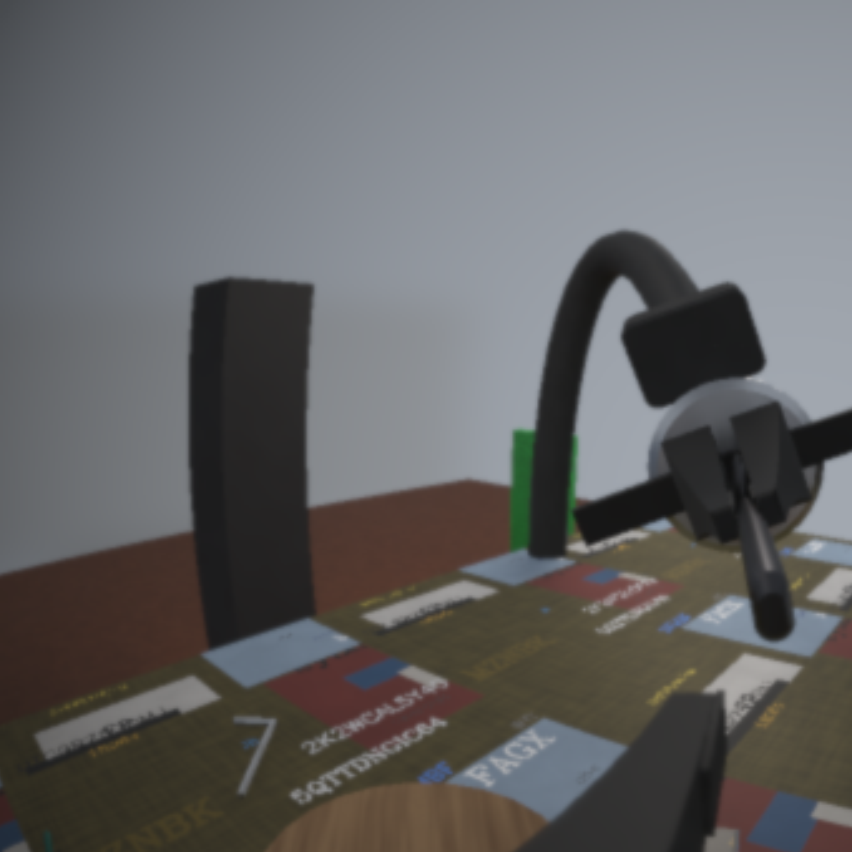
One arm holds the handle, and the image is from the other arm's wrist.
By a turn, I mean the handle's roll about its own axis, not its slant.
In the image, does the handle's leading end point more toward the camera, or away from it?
Toward

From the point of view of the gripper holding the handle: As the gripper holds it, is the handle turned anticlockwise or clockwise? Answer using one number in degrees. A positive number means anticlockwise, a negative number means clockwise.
11
